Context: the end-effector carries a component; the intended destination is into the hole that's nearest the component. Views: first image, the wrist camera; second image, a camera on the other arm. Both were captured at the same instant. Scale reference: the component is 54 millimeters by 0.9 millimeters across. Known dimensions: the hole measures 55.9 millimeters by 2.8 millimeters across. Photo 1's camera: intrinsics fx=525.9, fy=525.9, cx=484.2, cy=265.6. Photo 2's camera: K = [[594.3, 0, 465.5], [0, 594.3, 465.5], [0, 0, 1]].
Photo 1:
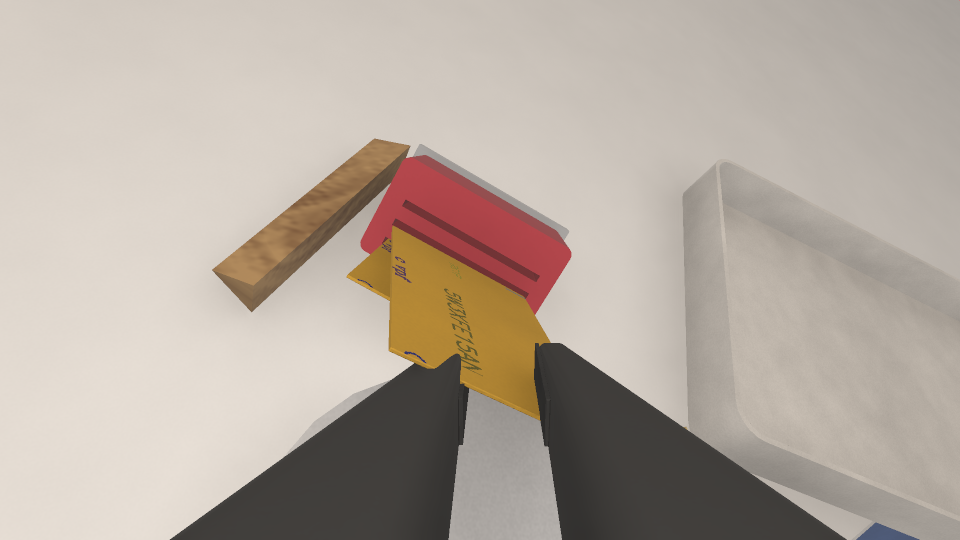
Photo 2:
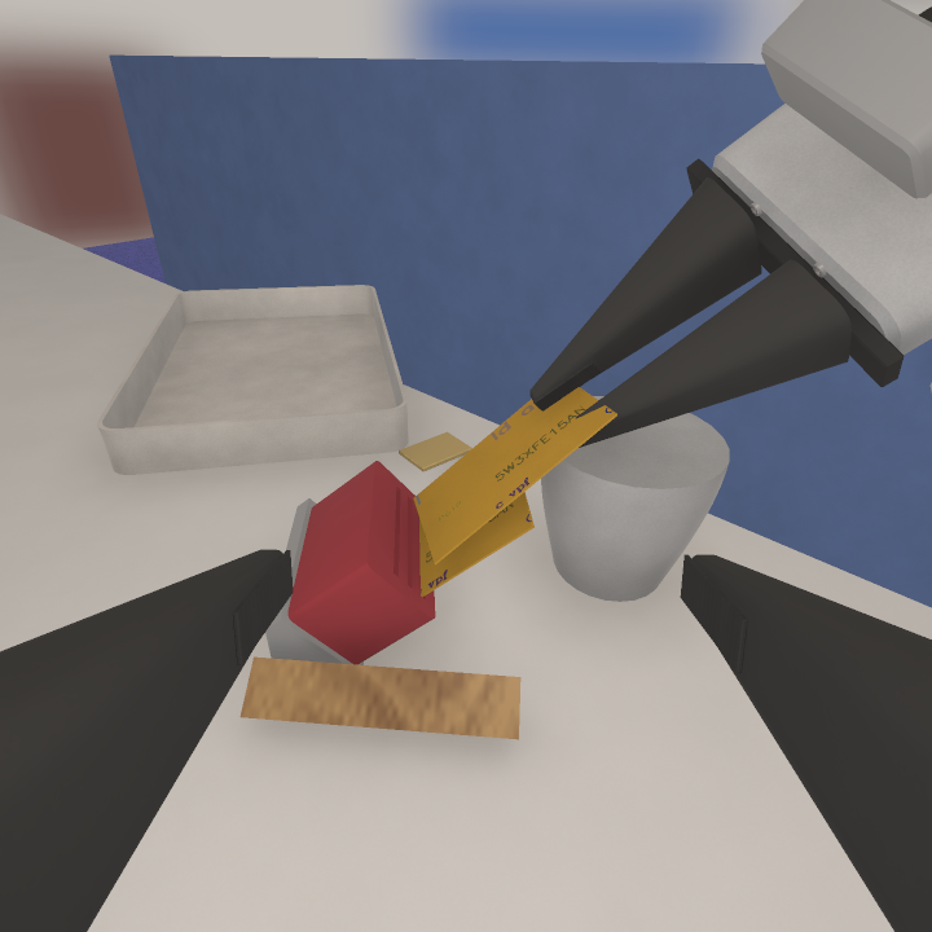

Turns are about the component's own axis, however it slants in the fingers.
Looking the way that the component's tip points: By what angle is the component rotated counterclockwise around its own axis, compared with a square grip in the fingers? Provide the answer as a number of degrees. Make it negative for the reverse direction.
-32
